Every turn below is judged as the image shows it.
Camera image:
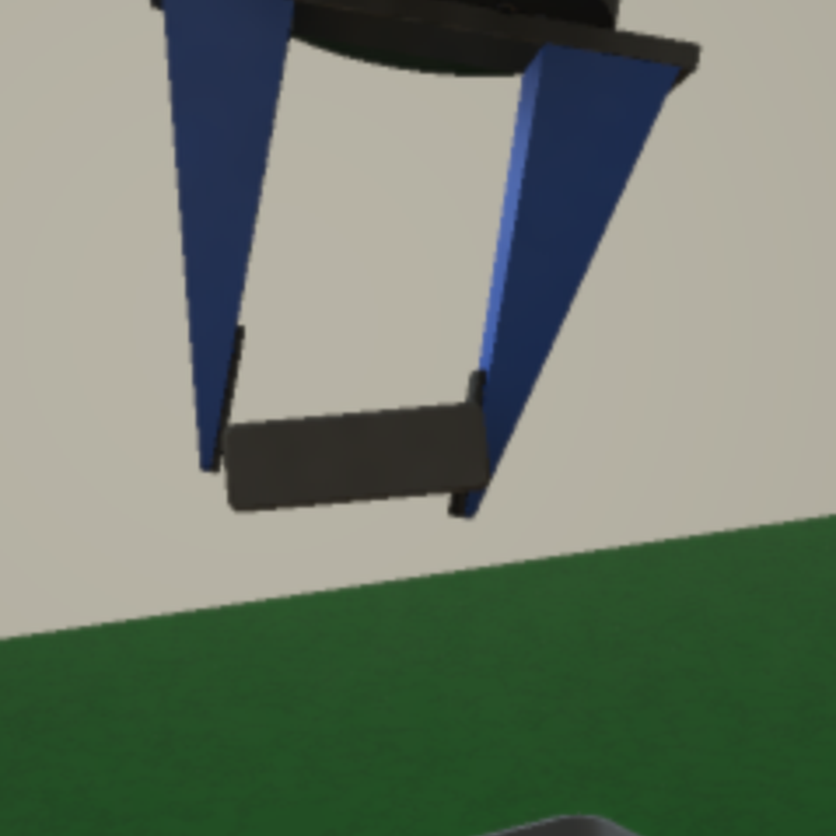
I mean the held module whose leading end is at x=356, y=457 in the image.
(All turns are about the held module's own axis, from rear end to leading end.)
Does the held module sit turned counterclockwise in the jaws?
yes
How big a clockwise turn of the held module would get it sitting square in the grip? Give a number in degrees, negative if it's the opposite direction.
15
